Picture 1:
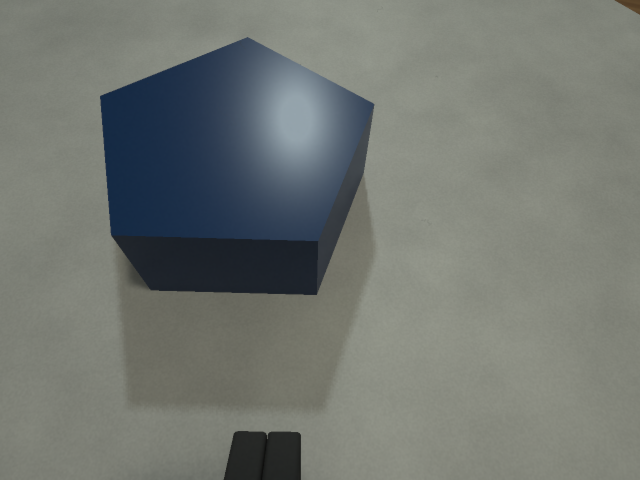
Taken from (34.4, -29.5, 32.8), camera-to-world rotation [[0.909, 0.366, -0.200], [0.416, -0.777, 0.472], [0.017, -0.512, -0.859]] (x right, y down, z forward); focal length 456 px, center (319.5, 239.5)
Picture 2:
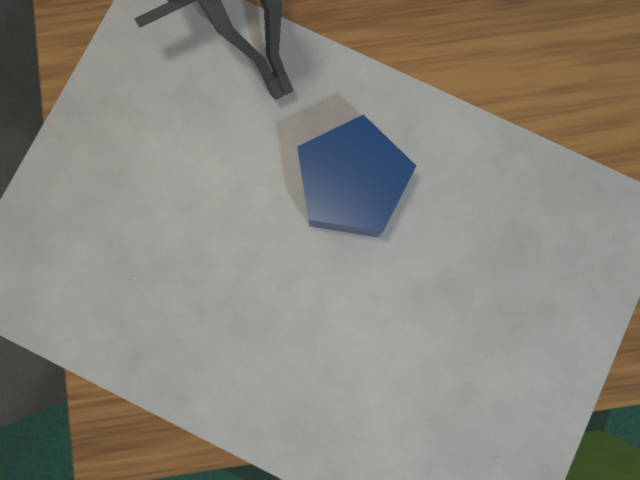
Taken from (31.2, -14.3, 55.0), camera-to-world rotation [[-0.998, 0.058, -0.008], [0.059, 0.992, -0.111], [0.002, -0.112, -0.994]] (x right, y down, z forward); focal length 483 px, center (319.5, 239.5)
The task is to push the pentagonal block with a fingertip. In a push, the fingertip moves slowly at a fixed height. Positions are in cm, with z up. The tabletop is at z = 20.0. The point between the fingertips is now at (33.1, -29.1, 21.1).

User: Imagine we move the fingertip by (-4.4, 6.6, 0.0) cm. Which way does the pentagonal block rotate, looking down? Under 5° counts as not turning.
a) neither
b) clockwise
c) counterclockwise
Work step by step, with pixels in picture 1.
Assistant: The push goes from (268, 463) to (242, 192).
In picture 1, it goes mostly up.
The center of mass is at (239, 169). Projected to the push's height, it's at (241, 180).
The push's line passes through the center of mass.
Pushing up, through the center of mass, slides it with almost no turn.
Answer: a
